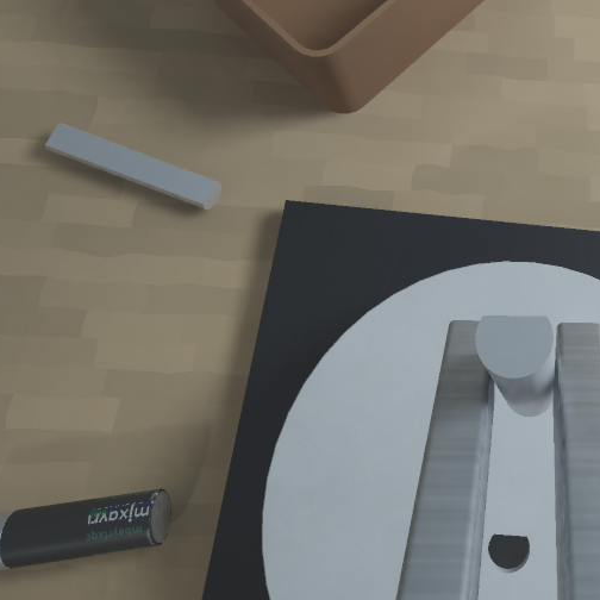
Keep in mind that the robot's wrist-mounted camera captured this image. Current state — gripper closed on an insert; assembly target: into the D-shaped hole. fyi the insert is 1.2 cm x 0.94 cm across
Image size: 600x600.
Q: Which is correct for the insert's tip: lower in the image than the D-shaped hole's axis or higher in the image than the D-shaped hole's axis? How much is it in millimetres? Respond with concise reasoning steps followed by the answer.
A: Tip at (529, 390), D-shaped hole at (509, 549)
Gap along the axis ≈ 78.6 mm
Pushed straight in, it lands at (519, 400)
Its miss has a component of 149.0 px toward the top of the picture
Scale that way ≈ 3.31 px/mm
Offset = 149.0 / 3.31 = 45.0 mm
Answer: 45.0 mm higher
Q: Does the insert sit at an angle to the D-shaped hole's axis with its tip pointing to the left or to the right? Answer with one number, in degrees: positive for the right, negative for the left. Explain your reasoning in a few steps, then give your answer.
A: Tip at (529, 390)
50 mm back along its center line: (520, 357)
If it were straight, that would be at (542, 378)
The difference has a component of 22.8 px to the left
At about 5.73 px/mm, that's 22.8 / 5.73 = 4.0 mm
Its tail end leans asin(4.0 / 50) = 5° that way, so its tip points to the right
Answer: 5
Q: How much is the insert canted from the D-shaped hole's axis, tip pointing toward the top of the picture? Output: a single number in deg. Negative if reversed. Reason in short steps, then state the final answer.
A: Tip at (529, 390)
50 mm back along its center line: (520, 357)
If it were straight, that would be at (542, 378)
The difference has a component of 21.2 px toward the top of the picture
At about 5.91 px/mm, that's 21.2 / 5.91 = 3.6 mm
Its tail end leans asin(3.6 / 50) = 4° that way, so its tip points toward the bottom of the picture
Answer: -4
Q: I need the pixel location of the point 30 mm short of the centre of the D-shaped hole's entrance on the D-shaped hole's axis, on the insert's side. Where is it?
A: (510, 566)
